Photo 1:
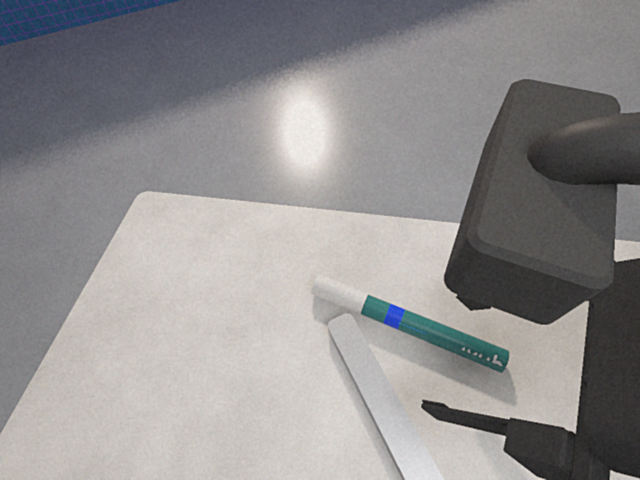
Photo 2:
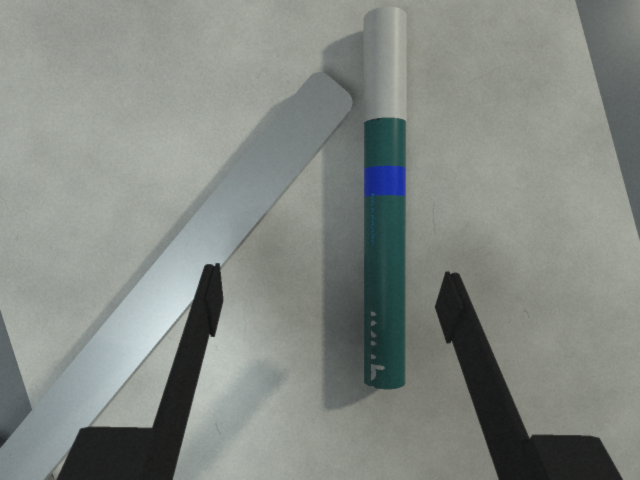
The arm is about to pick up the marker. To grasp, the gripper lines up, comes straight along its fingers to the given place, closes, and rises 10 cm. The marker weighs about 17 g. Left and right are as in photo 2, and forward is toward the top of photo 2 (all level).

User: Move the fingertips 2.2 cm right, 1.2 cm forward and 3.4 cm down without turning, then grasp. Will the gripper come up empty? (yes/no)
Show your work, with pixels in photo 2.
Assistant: Open fingertips: [297, 238] and [467, 245]
Their height above the table: 0.9 cm
Way in: clear.
The fingers overlap it by 1.4 cm from their tips.
Width at the pads: 1.5 cm
Once gripped, the pads press on it head-on.
Weight: about 17 g
Center of mass: [384, 200]
The pads can hold that.
Answer: no
